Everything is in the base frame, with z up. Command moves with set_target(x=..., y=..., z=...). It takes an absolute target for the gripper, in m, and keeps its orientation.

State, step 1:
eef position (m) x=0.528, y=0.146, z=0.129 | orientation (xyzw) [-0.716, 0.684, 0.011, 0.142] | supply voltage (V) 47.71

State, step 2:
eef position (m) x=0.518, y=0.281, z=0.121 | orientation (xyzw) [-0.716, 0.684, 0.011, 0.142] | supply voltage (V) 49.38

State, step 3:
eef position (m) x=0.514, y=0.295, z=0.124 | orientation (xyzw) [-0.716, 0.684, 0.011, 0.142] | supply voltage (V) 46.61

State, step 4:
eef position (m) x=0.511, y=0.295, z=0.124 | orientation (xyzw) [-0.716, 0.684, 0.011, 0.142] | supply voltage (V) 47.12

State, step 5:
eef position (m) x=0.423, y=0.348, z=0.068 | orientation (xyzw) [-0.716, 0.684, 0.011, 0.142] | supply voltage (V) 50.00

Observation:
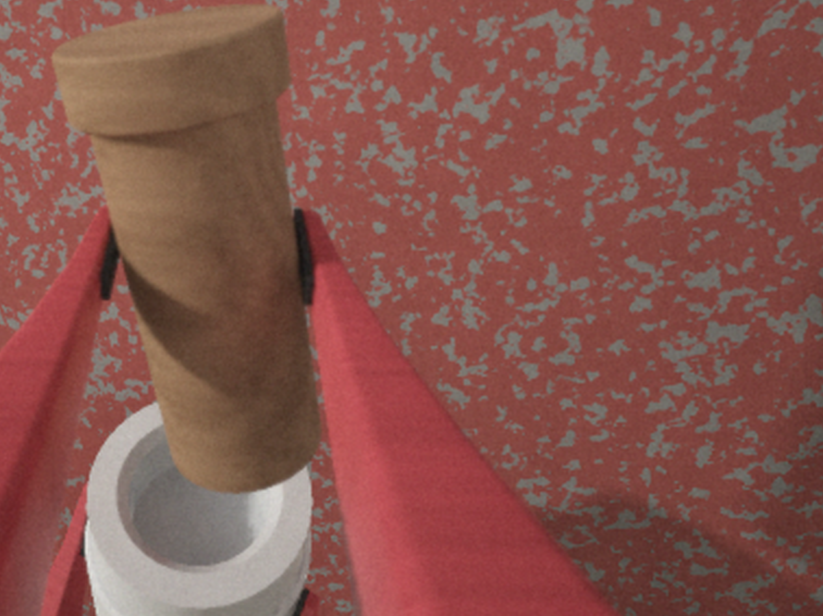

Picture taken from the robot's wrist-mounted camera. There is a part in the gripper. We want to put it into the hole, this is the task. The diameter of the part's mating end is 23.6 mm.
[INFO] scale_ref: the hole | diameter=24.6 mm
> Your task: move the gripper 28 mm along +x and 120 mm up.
set_target(x=0.451, y=0.348, z=0.188)
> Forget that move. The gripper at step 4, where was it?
x=0.511, y=0.295, z=0.124
